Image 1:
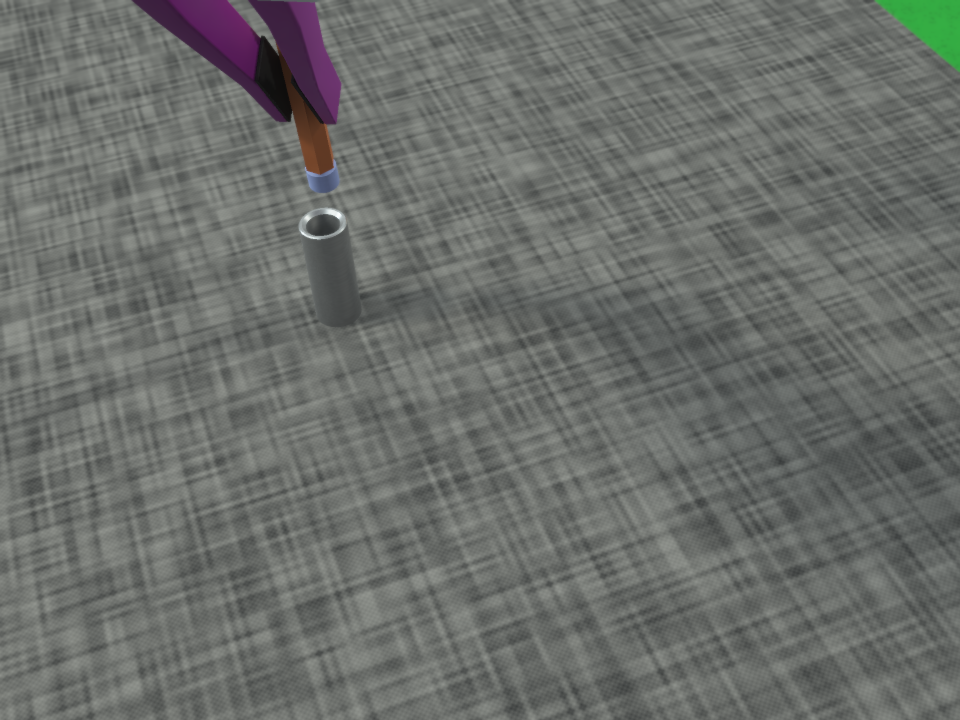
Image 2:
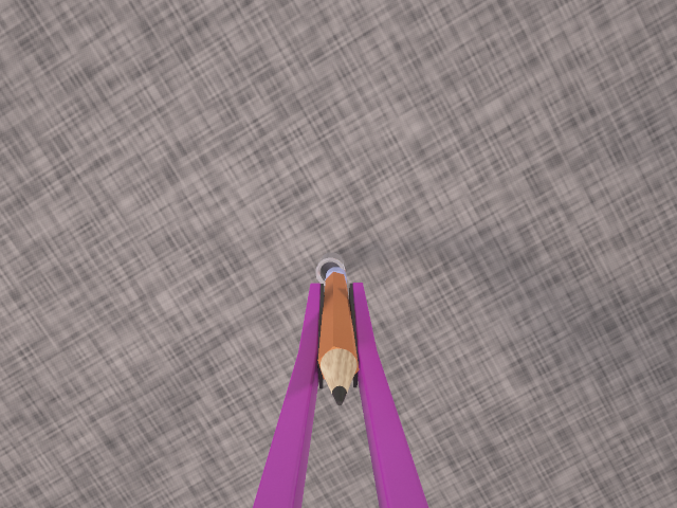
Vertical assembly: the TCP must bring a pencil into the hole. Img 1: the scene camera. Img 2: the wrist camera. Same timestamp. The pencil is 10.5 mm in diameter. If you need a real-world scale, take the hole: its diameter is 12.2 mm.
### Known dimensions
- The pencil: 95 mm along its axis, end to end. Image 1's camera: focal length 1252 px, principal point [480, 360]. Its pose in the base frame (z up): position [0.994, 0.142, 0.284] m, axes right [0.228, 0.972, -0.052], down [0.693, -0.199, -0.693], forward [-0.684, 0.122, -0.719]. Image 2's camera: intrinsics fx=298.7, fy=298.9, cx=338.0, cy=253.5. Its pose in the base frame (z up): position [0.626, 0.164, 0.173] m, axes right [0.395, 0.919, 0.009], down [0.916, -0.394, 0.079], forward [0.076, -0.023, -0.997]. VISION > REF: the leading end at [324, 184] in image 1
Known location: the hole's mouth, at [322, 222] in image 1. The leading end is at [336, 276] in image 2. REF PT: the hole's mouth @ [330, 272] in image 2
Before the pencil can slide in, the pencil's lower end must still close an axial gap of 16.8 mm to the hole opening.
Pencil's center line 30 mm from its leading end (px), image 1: [309, 117]
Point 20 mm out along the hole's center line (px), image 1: [314, 177]
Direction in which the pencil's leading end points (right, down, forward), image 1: [0.07, 0.60, 0.79]
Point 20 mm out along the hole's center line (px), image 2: [329, 278]
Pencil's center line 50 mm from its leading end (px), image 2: [337, 315]
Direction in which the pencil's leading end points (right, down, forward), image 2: [-0.02, -0.20, 0.98]
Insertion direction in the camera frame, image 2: [-0.01, -0.08, 1.00]
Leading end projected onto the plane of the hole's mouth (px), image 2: [336, 271]
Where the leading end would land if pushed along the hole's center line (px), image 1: [331, 222]

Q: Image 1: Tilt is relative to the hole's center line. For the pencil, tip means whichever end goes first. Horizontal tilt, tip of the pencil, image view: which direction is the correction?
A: Left

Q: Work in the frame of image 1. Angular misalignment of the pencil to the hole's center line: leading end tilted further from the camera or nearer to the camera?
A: Further

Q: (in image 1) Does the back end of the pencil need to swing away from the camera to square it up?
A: Yes
